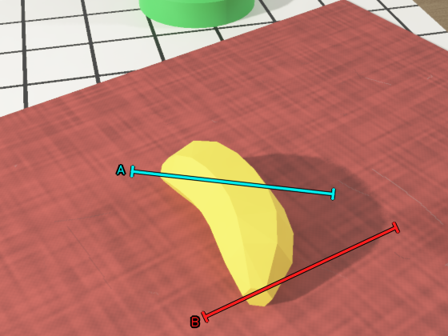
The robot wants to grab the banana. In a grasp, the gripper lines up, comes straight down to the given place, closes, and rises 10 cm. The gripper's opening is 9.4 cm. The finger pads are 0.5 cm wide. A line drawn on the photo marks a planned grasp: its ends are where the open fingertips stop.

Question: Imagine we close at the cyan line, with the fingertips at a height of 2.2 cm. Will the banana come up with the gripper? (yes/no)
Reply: no
